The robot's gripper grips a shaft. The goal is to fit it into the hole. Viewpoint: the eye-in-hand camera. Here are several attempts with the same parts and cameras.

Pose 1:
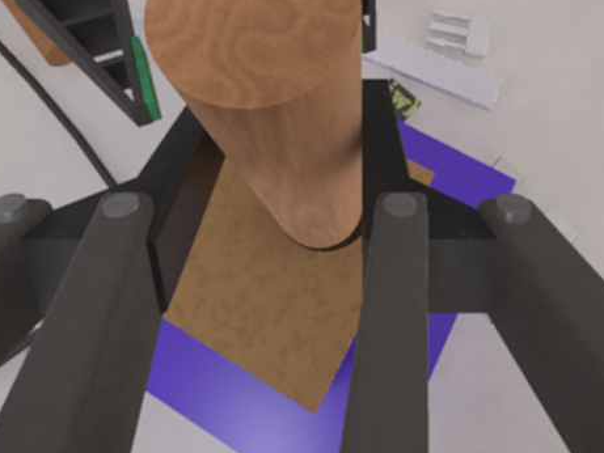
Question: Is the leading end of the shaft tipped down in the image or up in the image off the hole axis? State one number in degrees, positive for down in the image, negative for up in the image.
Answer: 0

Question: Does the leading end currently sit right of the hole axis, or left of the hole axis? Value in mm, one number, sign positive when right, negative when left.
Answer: -1.6

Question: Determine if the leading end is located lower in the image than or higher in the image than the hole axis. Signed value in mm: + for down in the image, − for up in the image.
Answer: 2.0

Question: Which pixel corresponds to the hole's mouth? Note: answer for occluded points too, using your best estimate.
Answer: (325, 199)

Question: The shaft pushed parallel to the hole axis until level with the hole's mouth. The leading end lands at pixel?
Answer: (320, 205)

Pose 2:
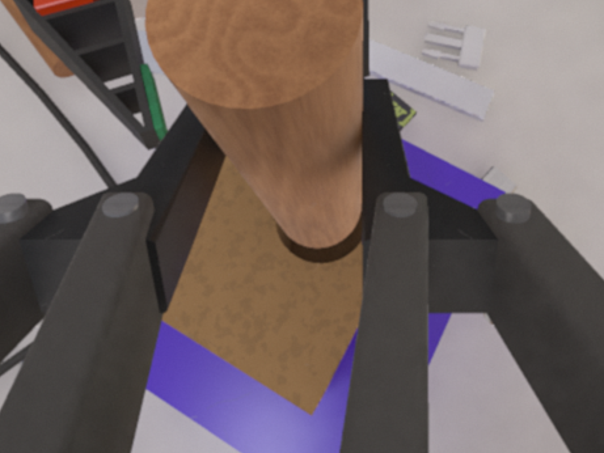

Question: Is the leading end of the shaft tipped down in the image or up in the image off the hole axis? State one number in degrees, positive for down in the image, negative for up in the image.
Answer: 0

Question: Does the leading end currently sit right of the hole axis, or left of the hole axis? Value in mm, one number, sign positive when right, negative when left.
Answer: 0.0

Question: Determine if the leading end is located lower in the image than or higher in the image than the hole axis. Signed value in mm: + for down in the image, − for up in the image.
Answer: 0.0

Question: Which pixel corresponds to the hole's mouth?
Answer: (322, 213)

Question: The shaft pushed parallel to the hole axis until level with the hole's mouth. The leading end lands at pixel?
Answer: (322, 213)
